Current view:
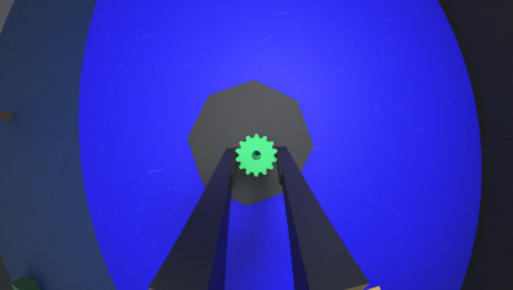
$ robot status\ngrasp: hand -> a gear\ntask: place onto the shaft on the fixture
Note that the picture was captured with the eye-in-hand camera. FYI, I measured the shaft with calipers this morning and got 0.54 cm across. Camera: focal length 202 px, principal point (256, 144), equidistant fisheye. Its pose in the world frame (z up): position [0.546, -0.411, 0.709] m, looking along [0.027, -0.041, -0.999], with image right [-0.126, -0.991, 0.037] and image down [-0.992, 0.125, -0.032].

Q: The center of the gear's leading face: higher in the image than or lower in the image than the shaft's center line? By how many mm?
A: Lower, 2.2 mm

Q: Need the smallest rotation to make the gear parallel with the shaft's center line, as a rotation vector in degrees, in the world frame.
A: [3, 0, 0]

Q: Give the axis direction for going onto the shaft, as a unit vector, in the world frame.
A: [0.00, 0.00, -1.00]

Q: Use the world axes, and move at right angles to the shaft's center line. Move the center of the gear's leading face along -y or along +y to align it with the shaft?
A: -y

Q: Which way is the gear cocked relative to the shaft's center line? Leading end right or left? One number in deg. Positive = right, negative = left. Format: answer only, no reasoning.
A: 2

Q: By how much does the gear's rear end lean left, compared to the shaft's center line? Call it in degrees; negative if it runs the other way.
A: 2
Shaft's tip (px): (258, 152)
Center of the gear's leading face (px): (256, 154)
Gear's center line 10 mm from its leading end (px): (256, 155)
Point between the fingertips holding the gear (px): (256, 152)
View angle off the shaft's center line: 3 deg

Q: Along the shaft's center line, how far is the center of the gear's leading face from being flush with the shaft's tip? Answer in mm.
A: Can't tell exactly when looking along the axis: roughly 0 to 17 mm. A look from the side would help.
